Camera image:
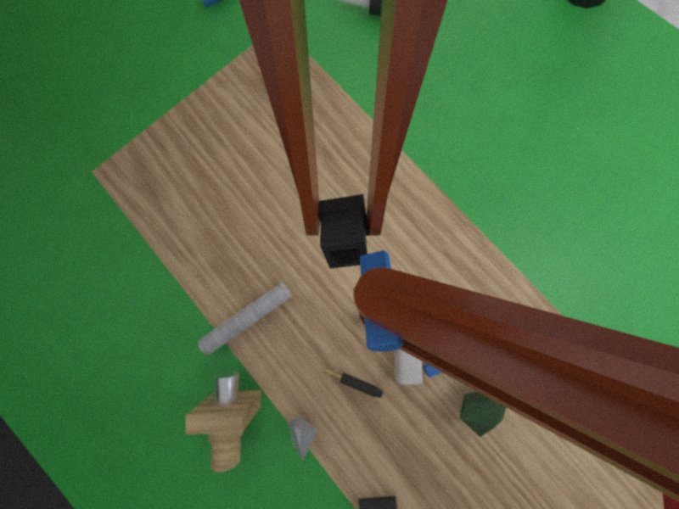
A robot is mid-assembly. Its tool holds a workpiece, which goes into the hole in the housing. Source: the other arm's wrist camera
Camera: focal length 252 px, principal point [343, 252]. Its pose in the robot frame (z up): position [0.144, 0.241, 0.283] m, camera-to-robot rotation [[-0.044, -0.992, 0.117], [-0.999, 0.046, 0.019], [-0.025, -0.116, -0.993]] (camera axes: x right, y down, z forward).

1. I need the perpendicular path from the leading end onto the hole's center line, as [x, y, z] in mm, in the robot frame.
[-0.5, 11.5, -1.0]

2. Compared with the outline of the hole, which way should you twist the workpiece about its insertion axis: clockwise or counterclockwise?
Twist it clockwise.

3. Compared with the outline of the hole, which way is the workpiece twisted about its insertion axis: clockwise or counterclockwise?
It's twisted counterclockwise.

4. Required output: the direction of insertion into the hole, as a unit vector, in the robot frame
[0.88, 0.00, -0.47]

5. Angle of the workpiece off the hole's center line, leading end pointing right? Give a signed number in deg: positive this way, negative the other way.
0

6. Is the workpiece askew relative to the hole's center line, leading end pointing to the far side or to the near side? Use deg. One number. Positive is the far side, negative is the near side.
0

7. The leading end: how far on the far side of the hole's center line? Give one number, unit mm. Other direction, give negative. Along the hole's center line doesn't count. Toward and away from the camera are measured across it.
-0.5
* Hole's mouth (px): [345, 256]
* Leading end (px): [374, 256]
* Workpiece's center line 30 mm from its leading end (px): [383, 330]
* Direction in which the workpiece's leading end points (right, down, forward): [-0.03, -0.82, 0.58]
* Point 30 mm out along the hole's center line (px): [348, 328]
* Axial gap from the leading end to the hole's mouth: 1.5 mm
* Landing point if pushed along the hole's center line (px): [373, 253]
